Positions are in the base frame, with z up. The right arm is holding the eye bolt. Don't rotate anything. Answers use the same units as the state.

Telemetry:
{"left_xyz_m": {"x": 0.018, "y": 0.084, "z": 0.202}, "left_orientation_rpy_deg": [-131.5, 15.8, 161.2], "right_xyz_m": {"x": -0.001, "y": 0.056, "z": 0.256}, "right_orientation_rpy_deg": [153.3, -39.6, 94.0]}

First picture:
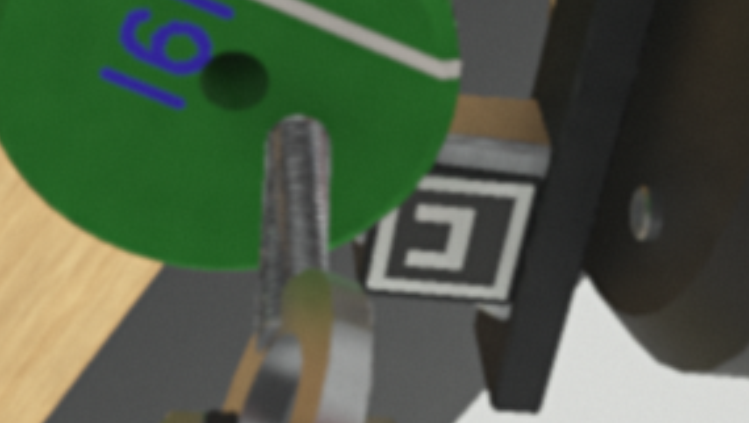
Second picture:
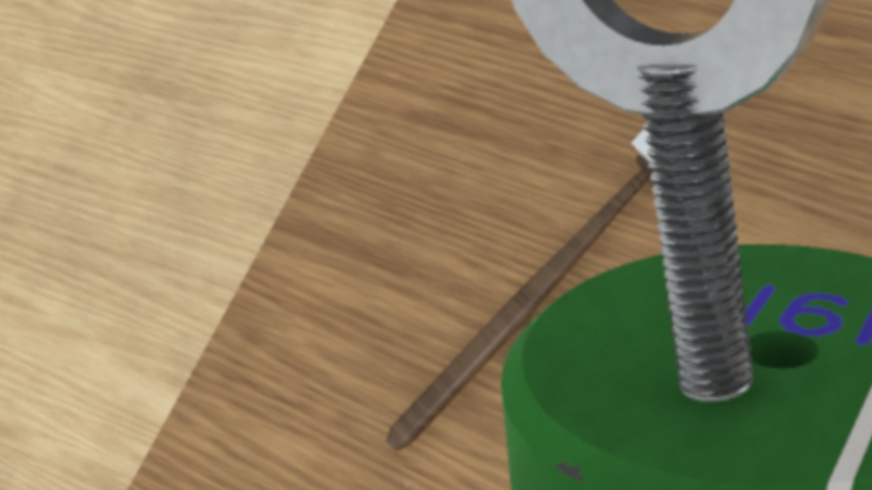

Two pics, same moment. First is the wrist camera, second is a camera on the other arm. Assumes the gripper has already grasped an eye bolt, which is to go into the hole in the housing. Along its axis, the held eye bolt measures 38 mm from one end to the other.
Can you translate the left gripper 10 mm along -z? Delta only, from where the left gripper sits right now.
{"x": 0.000, "y": 0.000, "z": -0.010}
